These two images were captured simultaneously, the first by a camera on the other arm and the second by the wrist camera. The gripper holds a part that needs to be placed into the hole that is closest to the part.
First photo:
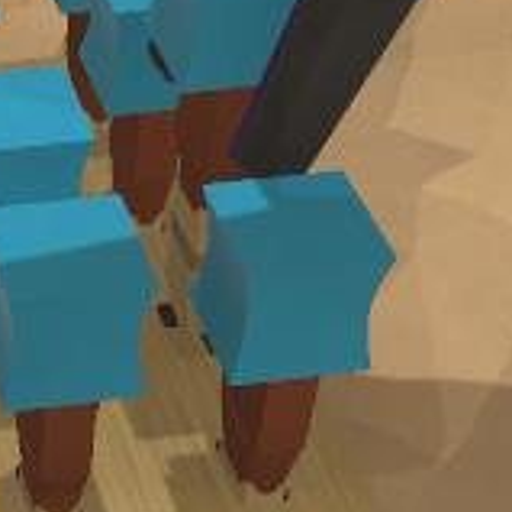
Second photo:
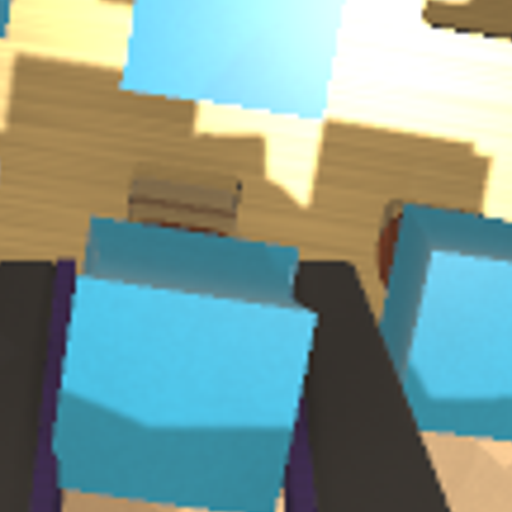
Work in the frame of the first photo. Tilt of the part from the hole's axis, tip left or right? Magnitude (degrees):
0°

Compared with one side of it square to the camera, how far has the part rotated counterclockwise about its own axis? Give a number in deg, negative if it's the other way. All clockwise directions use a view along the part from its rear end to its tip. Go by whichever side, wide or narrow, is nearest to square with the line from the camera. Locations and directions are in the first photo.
21

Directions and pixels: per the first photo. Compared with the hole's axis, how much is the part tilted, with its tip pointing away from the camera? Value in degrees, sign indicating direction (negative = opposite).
0

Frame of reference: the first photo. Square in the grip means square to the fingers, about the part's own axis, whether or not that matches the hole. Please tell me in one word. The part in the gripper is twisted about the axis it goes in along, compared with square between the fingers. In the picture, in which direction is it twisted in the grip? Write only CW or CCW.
CW

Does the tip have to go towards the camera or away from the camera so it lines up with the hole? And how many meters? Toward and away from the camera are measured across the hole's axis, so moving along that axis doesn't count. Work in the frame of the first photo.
away, 0.0006 m

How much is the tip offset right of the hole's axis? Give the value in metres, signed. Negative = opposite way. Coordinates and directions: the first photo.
-0.0001
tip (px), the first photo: (189, 320)
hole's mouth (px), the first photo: (188, 328)
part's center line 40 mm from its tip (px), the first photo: (225, 67)
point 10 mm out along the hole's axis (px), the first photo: (196, 271)
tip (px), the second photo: (180, 196)
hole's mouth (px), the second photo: (184, 195)
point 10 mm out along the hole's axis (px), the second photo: (185, 218)
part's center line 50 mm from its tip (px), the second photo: (179, 360)
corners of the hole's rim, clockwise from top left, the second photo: (134, 158), (243, 175), (233, 231), (125, 214)
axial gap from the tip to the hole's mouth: 0.0019 m
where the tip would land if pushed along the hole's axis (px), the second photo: (180, 192)
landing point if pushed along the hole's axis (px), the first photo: (188, 331)
